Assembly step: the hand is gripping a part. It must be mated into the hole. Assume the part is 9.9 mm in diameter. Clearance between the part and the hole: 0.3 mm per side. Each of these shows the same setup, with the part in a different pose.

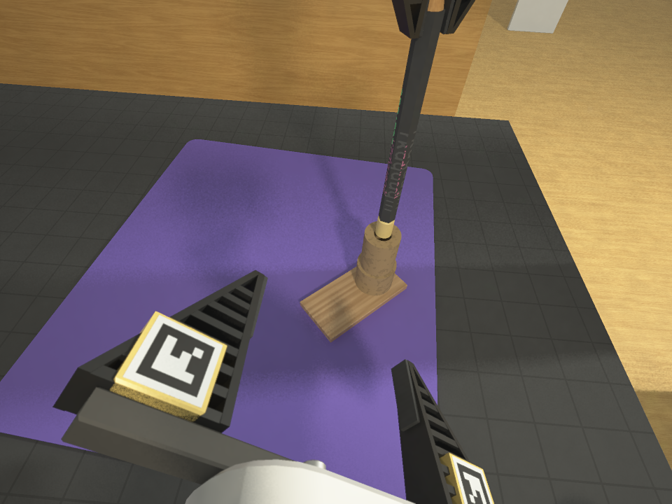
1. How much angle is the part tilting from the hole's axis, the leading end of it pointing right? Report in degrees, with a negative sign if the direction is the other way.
0.0
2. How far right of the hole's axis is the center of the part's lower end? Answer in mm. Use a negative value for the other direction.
0
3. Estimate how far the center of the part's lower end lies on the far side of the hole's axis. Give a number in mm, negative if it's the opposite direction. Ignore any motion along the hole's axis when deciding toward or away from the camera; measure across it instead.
0
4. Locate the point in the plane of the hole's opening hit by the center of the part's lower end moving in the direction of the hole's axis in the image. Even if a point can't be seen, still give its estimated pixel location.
(383, 234)
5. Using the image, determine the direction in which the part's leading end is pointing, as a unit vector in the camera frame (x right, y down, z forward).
[-0.04, 0.63, 0.77]
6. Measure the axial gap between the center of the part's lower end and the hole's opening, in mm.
1

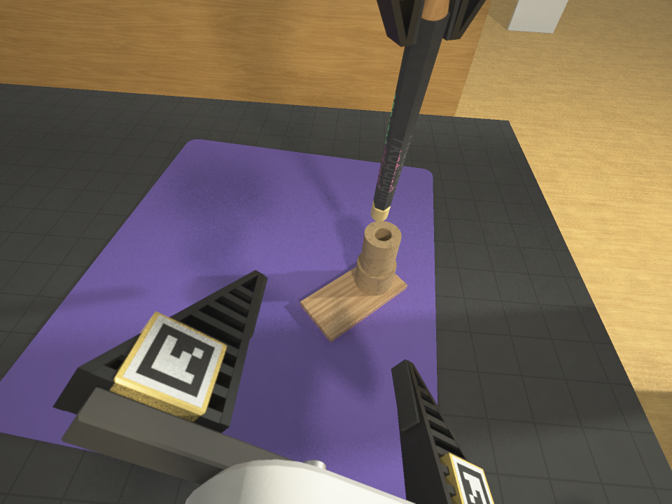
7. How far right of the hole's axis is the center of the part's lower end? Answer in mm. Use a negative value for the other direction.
-5
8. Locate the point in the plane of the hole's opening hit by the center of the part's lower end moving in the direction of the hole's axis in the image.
(375, 233)
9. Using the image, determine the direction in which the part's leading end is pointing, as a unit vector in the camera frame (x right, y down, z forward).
[0.00, 0.35, 0.94]
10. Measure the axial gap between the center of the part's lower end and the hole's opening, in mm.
16

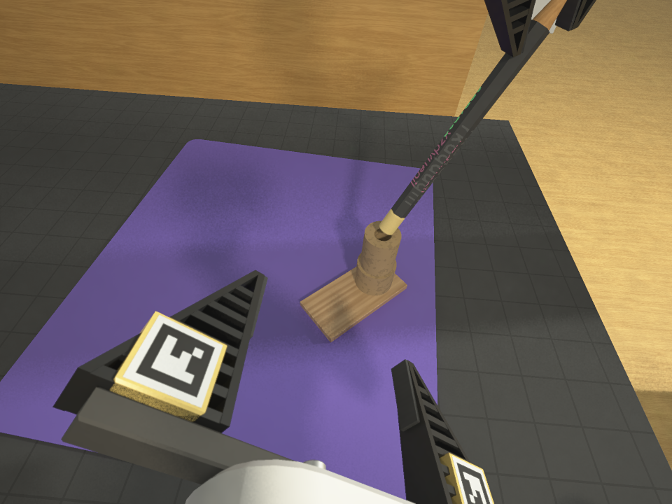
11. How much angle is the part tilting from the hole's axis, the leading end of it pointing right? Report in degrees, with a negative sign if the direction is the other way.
-22.4
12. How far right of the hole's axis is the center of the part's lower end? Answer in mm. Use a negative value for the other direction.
1
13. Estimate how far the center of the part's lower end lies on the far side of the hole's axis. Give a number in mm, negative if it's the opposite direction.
-1
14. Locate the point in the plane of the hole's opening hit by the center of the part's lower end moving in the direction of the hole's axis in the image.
(384, 235)
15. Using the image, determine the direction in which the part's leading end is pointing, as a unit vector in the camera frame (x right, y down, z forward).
[-0.47, 0.69, 0.55]
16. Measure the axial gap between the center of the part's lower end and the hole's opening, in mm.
5

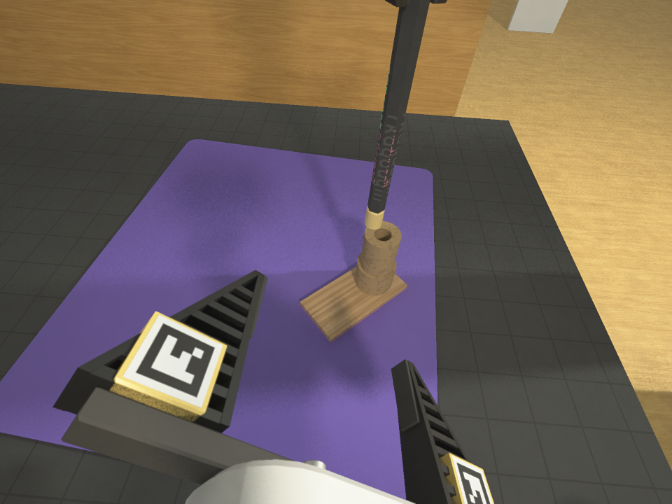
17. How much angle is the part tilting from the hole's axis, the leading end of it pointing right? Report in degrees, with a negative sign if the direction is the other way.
-0.6
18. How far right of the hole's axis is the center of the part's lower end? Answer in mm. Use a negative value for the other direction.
-7
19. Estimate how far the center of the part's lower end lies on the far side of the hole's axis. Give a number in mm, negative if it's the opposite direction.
-4
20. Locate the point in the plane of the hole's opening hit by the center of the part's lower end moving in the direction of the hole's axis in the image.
(370, 237)
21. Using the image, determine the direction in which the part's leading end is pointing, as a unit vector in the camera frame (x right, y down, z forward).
[-0.04, 0.61, 0.79]
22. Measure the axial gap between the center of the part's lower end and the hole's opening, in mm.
11

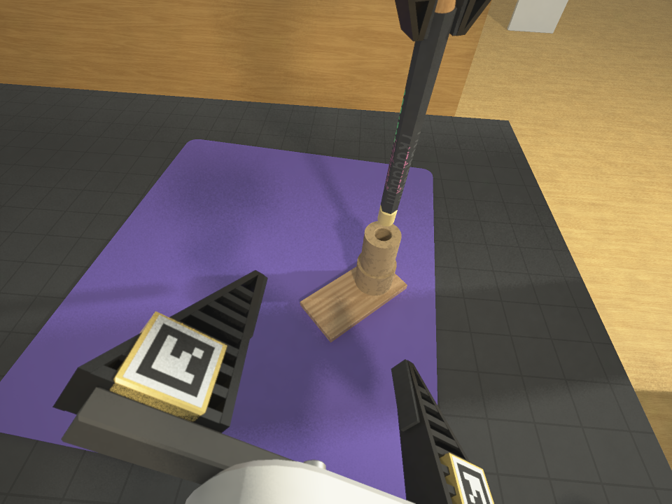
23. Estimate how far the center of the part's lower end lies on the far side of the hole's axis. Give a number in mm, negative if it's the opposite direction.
2
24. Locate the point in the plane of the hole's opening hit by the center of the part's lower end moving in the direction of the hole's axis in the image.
(383, 232)
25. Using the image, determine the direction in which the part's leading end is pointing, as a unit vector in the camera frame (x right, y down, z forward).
[-0.01, 0.45, 0.89]
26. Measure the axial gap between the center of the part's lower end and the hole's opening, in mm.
11

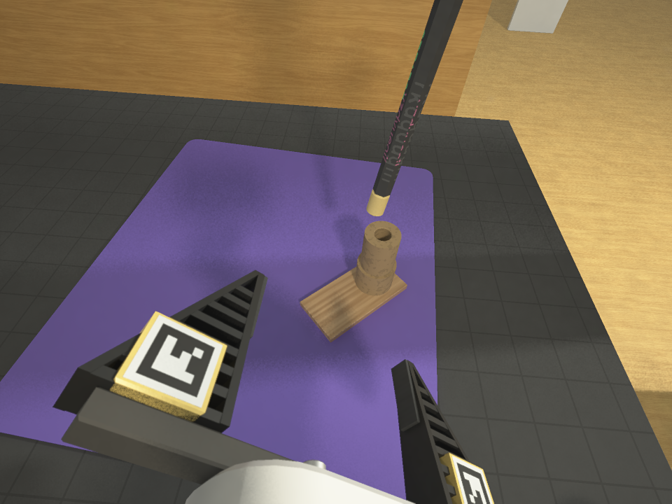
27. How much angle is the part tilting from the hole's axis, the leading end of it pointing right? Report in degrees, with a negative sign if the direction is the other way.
-7.6
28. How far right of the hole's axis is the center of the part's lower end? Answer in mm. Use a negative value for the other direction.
-7
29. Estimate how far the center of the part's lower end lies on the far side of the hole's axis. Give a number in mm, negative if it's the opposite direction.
-5
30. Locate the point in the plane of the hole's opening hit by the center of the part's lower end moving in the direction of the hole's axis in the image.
(369, 237)
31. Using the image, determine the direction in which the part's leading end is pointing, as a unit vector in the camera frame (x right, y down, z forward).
[-0.19, 0.69, 0.69]
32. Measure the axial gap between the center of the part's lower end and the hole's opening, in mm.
22

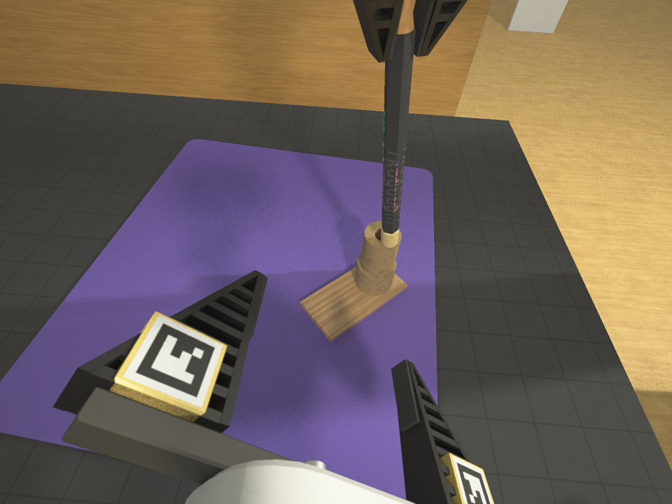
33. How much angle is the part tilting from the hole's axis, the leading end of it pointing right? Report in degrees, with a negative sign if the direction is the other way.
6.2
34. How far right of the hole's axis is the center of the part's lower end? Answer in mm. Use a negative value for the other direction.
5
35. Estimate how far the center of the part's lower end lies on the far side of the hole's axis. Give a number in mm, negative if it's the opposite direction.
-6
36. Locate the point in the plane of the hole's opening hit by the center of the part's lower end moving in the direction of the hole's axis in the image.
(389, 242)
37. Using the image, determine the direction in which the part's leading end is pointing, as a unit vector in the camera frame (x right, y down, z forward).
[0.10, 0.56, 0.82]
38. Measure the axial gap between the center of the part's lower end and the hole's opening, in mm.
1

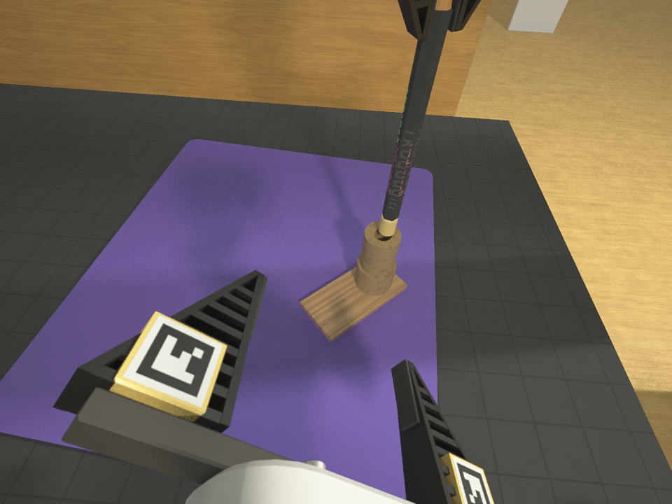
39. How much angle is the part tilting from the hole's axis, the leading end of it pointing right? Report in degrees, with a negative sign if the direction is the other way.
-0.4
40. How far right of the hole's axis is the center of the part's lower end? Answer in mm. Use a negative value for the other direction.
2
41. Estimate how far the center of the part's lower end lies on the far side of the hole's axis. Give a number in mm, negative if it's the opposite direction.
2
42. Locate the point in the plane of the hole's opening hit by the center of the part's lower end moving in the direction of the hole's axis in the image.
(386, 232)
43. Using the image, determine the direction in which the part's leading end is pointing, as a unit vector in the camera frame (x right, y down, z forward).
[-0.04, 0.63, 0.78]
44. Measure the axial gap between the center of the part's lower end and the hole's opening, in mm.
1
